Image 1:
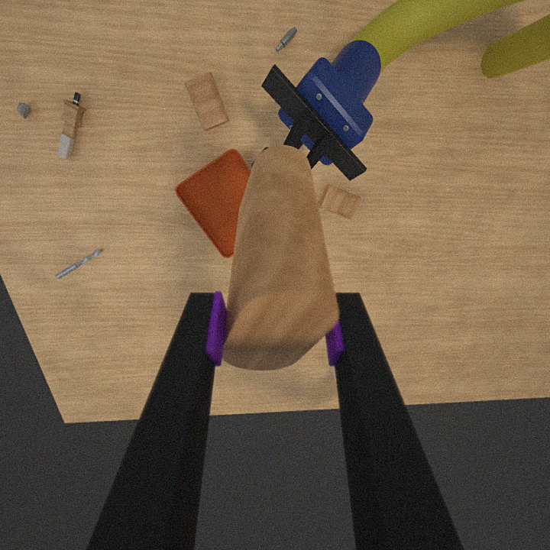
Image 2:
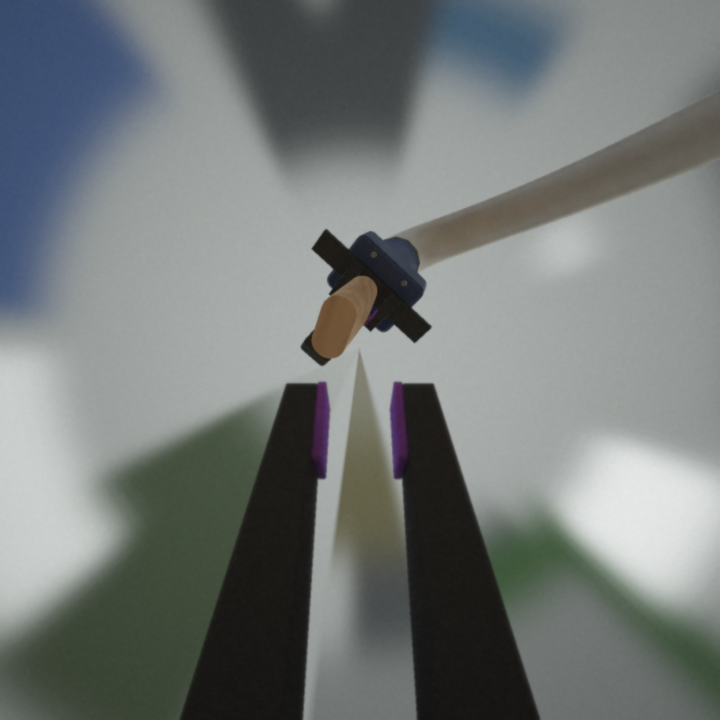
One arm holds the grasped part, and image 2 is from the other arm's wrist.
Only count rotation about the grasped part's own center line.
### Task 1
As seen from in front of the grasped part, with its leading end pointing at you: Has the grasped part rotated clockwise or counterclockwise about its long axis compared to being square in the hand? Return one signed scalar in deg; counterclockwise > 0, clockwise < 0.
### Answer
19.9
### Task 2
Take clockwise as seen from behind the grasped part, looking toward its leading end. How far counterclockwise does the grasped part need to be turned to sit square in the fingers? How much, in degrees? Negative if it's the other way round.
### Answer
19.9
